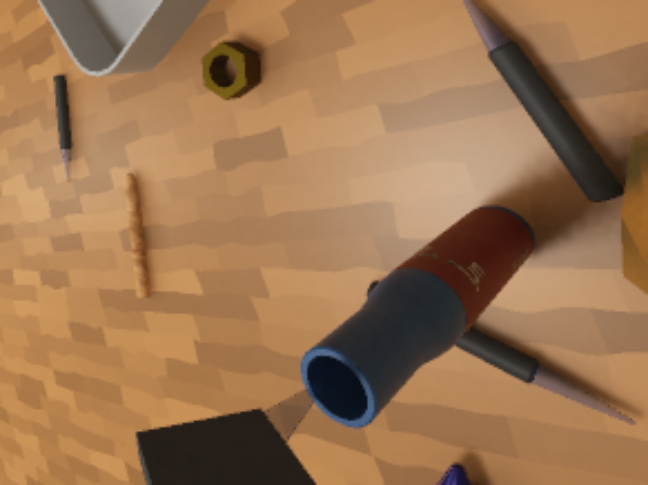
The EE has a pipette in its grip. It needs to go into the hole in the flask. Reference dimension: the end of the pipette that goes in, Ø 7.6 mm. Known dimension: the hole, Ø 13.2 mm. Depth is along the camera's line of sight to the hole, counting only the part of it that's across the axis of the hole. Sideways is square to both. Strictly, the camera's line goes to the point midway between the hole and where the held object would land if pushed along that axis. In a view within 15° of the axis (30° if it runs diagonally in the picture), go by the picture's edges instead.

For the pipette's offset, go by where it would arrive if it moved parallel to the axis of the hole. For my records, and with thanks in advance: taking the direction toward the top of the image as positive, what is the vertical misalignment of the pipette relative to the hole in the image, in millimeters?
+2.0 mm
